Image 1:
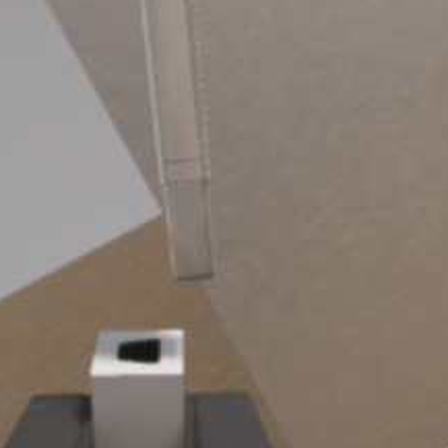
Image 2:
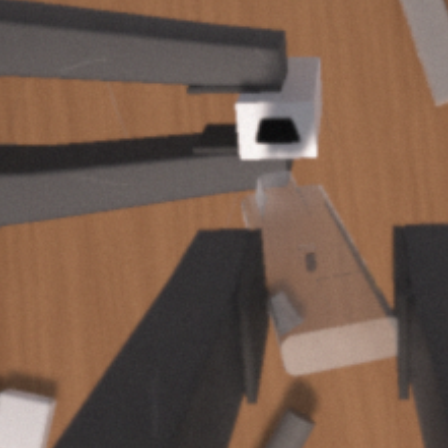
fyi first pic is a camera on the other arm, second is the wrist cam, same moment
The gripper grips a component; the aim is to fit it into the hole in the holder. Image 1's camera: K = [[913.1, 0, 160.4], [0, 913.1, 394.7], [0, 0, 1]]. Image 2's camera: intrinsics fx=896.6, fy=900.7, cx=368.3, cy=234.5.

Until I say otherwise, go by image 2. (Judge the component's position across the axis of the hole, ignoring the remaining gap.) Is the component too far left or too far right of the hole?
right
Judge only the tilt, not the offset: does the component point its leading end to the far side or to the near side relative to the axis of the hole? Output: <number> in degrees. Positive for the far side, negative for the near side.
8
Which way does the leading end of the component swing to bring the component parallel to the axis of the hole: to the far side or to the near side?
Near side
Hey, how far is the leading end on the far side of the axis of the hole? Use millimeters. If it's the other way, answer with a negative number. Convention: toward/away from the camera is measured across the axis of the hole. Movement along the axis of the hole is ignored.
9
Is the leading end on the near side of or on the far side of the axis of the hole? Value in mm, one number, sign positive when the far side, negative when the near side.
9
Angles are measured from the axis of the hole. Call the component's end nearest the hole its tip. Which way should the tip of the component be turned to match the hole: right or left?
Right
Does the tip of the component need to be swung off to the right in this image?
Yes.
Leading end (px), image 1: [194, 277]
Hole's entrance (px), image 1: [139, 351]
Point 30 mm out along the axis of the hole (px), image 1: [132, 167]
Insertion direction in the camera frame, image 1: [0.02, 0.91, 0.41]
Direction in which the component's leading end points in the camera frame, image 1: [0.11, 0.97, 0.21]
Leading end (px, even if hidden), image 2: [275, 184]
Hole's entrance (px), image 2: [276, 130]
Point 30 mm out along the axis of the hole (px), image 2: [266, 177]
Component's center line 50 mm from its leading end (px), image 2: [307, 261]
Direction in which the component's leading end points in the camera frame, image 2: [-0.22, -0.34, 0.91]
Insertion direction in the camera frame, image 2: [-0.01, -0.44, 0.90]
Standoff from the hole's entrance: 12 mm
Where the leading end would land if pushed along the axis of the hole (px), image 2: [279, 165]
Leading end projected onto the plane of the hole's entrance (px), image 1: [194, 350]
